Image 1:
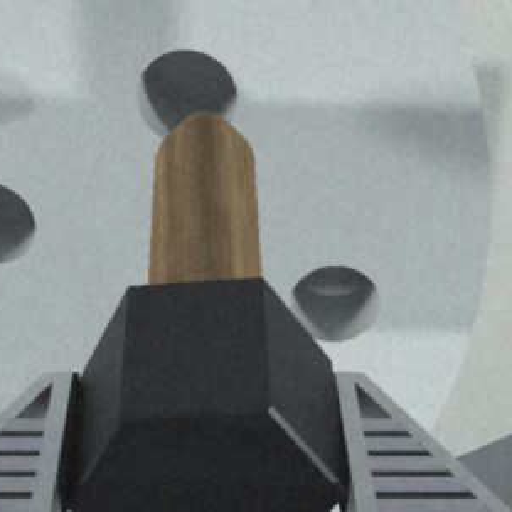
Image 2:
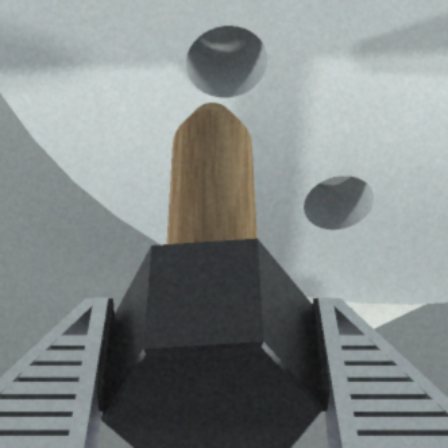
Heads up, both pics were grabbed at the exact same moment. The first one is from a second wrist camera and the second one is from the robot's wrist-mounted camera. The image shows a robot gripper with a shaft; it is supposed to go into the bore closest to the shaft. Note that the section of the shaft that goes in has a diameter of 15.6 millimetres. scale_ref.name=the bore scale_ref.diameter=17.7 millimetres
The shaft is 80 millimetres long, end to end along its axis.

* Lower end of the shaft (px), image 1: [204, 134]
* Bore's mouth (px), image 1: [187, 98]
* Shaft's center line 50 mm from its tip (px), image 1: [205, 331]
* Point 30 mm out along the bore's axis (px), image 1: [170, 177]
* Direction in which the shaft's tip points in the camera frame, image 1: [0.00, -0.68, 0.73]
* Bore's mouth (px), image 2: [226, 62]
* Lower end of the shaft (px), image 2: [212, 121]
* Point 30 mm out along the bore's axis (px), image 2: [239, 148]
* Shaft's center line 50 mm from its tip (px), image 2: [212, 280]
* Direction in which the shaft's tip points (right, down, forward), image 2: [0.00, -0.68, 0.73]
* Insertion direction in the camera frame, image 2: [-0.07, -0.74, 0.67]
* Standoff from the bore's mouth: 18.3 mm
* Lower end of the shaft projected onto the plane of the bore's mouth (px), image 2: [206, 71]
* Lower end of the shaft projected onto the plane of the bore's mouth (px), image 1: [212, 89]
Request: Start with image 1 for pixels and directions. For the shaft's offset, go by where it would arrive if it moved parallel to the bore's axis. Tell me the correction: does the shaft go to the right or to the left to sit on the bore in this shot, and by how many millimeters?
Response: To the left, 4.1 millimeters
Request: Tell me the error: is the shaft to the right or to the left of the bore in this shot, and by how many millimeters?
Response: To the right, 4.1 millimeters
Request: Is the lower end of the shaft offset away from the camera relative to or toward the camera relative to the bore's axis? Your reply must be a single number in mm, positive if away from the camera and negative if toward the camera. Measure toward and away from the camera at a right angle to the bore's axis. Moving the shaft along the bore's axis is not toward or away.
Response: -2.6
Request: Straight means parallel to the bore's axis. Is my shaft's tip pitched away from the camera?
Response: No.
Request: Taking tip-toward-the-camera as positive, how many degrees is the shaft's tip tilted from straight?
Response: 4 degrees
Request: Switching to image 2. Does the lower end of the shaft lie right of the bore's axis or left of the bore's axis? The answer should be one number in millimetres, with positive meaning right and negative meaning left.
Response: -4.6
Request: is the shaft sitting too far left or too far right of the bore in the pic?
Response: too far left
